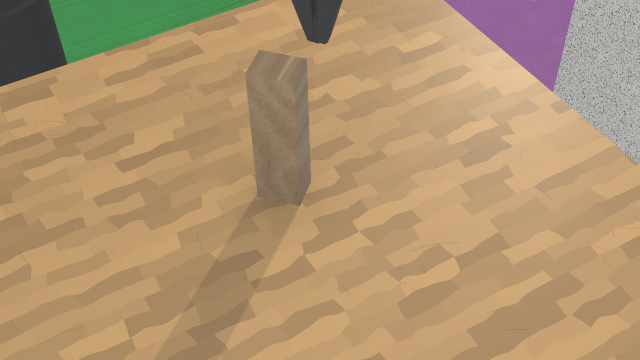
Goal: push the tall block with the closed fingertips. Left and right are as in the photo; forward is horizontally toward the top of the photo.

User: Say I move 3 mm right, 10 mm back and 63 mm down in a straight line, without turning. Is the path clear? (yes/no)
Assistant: yes
